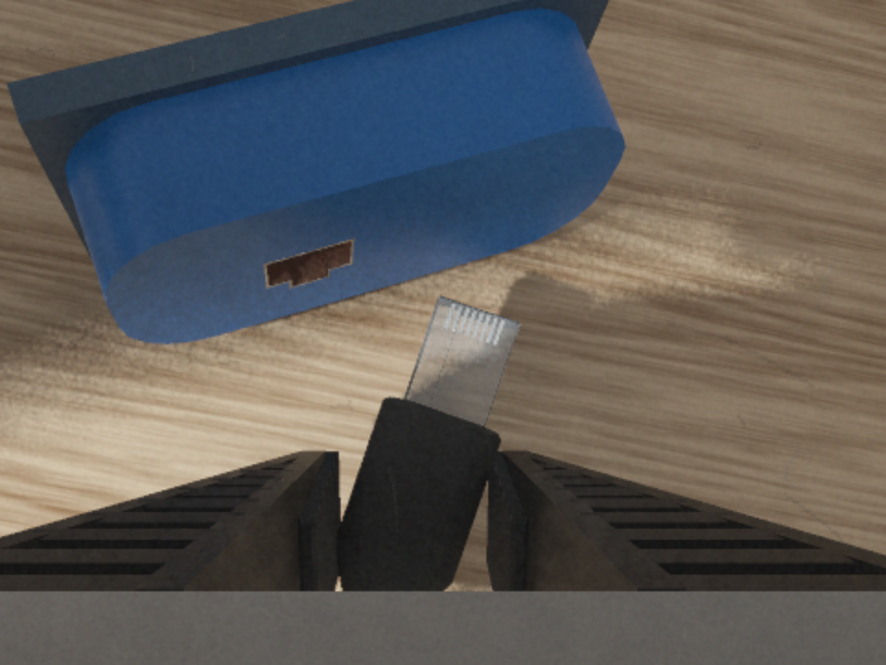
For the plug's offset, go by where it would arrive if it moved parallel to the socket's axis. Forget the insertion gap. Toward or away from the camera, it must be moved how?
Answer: Toward the camera

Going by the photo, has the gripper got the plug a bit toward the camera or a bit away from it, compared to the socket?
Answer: A bit away from the camera, 4 mm.

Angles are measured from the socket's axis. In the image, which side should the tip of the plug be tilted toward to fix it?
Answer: Left

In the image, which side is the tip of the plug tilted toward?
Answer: Right

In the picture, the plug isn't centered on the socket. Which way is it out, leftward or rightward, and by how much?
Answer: Rightward, 19 mm

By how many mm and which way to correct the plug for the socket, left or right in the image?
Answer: 19 mm left

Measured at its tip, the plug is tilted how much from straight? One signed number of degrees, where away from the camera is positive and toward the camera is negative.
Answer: -6°
